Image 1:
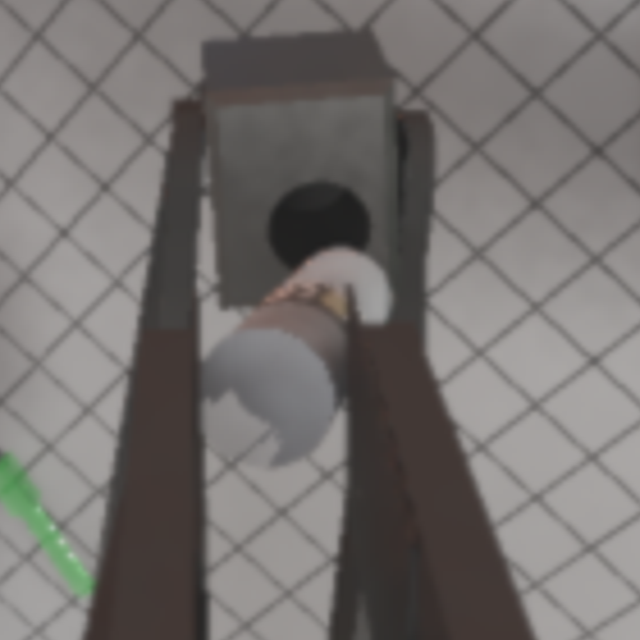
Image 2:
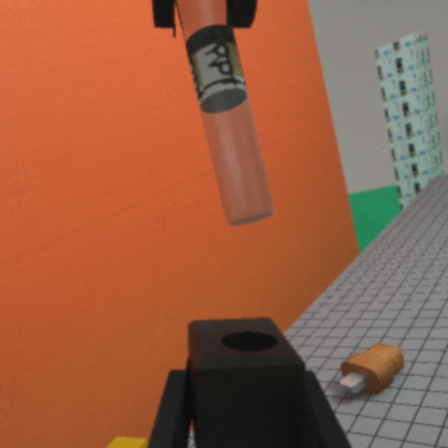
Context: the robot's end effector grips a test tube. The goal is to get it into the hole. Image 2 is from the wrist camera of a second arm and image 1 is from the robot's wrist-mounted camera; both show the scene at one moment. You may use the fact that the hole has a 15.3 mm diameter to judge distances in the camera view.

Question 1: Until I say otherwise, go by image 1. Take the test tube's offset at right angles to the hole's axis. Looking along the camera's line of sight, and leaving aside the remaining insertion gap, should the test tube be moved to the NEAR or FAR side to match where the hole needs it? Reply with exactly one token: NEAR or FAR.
FAR
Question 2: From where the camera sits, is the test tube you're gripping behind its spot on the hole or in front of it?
In front
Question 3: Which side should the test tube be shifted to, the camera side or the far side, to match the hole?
The far side, 3.5 mm.
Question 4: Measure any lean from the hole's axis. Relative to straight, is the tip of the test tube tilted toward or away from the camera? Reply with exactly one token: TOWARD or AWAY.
AWAY
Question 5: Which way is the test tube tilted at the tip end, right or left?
Right
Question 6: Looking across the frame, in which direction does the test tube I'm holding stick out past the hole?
To the right.
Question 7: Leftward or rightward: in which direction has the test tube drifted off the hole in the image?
Rightward
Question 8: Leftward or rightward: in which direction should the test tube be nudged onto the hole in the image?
Leftward
